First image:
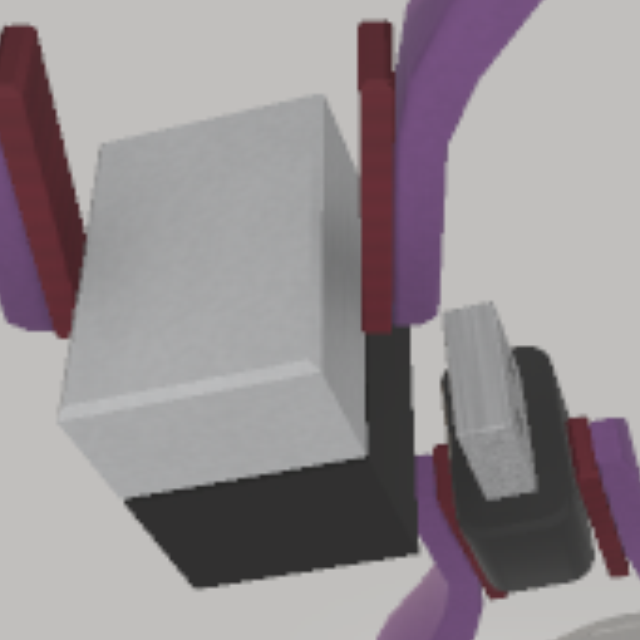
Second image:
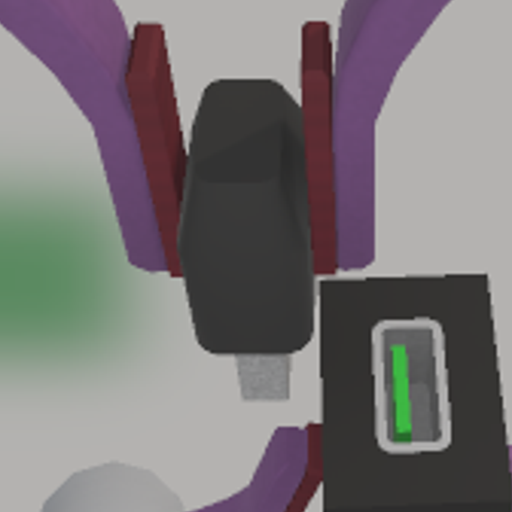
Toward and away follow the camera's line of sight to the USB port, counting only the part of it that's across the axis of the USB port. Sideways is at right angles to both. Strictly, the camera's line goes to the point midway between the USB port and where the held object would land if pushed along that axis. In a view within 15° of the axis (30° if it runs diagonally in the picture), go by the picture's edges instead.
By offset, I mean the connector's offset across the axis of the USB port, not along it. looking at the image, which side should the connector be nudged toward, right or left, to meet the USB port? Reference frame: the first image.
left

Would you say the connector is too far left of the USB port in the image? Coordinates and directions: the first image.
No

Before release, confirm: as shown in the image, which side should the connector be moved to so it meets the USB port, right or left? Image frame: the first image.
Left

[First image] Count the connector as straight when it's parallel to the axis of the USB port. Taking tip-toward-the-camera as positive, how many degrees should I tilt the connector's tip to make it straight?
-5 degrees

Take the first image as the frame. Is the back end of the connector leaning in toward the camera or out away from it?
away
